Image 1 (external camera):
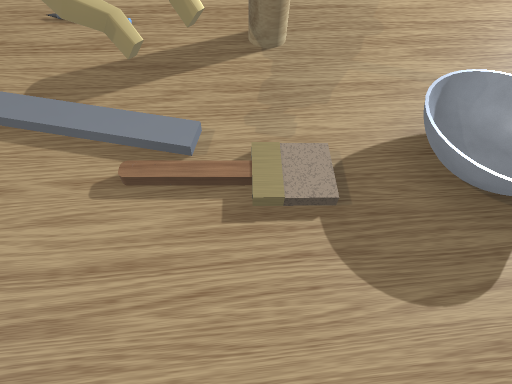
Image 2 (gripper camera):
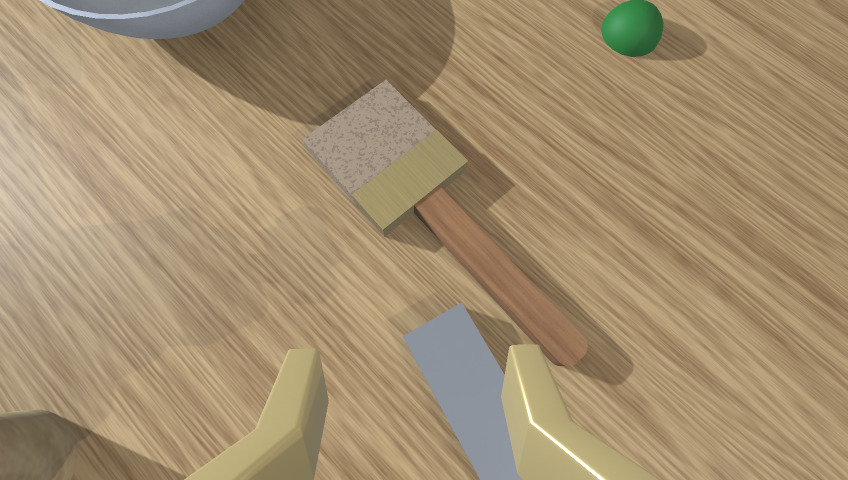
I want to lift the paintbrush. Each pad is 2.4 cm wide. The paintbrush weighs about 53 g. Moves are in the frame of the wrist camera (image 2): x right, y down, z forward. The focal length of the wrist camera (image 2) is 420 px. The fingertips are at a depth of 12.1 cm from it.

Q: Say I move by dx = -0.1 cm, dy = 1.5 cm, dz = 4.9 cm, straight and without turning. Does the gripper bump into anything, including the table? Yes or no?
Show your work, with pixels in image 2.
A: Path of the gripper's tip: (415, 375) to (415, 372)
Height above the table: 9.5 cm to 4.4 cm
Nothing is in the way.
Answer: No
